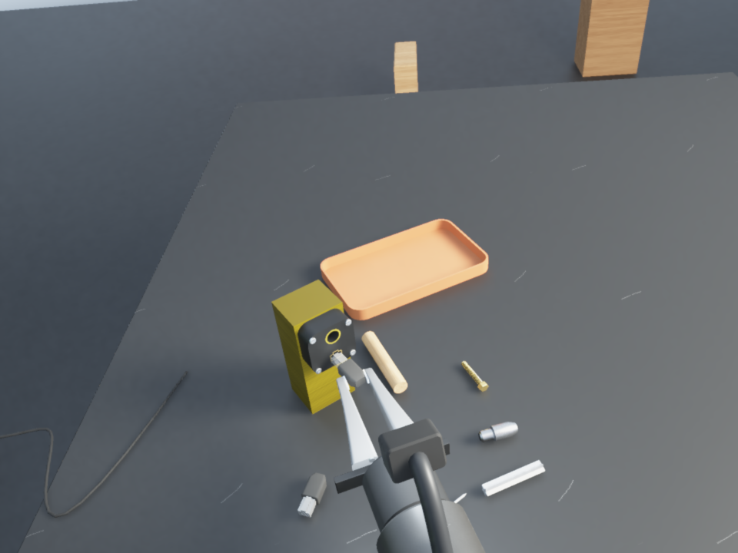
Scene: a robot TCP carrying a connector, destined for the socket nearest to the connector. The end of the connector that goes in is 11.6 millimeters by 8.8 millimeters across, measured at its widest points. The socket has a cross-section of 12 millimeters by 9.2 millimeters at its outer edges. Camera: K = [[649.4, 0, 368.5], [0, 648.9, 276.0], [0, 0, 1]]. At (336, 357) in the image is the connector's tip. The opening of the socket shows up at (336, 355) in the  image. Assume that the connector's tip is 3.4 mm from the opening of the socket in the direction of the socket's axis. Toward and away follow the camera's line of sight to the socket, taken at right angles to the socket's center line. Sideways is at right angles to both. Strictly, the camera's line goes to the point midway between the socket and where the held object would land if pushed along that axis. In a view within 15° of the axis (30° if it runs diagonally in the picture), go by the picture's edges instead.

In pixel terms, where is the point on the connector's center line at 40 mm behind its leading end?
(359, 381)

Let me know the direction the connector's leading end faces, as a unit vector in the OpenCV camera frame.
[-0.58, -0.48, 0.66]

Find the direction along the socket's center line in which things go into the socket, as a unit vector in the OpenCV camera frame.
[-0.56, -0.48, 0.68]

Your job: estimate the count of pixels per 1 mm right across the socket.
1.0

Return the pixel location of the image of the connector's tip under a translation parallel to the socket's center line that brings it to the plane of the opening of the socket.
(334, 355)

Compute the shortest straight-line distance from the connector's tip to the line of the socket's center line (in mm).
2.4 mm
